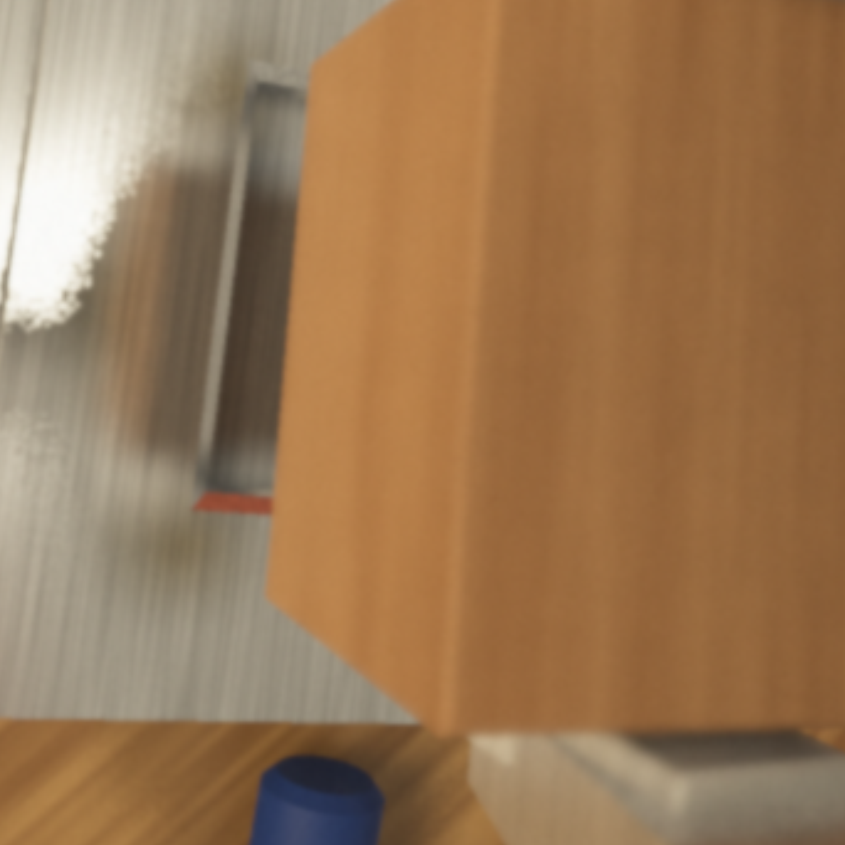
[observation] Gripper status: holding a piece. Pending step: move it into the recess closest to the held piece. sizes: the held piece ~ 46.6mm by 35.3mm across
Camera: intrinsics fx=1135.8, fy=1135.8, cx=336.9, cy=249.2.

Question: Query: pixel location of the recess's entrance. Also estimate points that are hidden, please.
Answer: [388, 303]
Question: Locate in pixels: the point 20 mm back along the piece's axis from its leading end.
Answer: [583, 340]
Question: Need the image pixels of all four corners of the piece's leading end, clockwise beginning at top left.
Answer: [313, 71], [642, 127], [618, 598], [269, 591]
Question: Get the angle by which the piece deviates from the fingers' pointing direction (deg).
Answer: 7.5 deg
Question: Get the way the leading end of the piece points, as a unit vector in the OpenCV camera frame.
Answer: [-0.32, 0.08, 0.94]
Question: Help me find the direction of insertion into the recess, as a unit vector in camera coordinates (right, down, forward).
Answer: [-0.31, 0.04, 0.95]
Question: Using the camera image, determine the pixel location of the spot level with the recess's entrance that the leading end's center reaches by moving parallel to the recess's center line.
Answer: [339, 328]
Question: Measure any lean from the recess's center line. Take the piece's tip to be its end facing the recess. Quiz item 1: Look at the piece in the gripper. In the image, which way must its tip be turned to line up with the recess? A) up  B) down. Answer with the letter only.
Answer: A
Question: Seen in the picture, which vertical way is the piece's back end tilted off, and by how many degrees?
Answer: Up, 2.7°
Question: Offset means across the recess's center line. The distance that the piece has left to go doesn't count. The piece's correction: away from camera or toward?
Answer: Away from the camera.
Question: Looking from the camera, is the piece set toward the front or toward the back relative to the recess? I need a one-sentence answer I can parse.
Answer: It is set toward the front.
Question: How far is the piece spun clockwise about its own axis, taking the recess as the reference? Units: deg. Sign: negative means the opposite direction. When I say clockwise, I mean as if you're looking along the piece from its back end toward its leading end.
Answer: -1.5
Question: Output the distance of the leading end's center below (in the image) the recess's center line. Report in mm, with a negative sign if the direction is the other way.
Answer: +3.5
